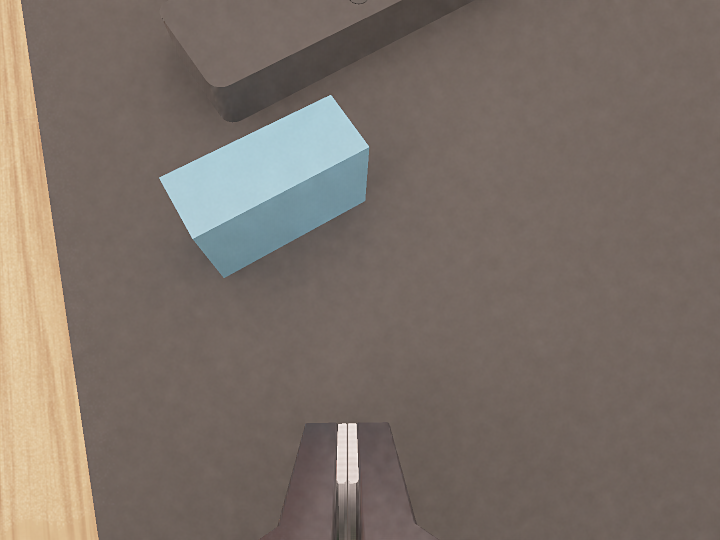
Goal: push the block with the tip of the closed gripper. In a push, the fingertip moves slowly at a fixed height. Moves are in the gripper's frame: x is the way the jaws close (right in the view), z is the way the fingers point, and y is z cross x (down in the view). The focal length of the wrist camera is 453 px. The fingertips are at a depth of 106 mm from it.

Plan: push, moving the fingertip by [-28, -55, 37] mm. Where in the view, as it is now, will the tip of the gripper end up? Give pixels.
[249, 205]

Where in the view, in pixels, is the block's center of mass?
[274, 190]

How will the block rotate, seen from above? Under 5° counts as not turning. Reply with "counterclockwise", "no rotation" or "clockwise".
clockwise

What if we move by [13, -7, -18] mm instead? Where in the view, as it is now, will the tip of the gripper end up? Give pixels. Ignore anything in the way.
[417, 486]
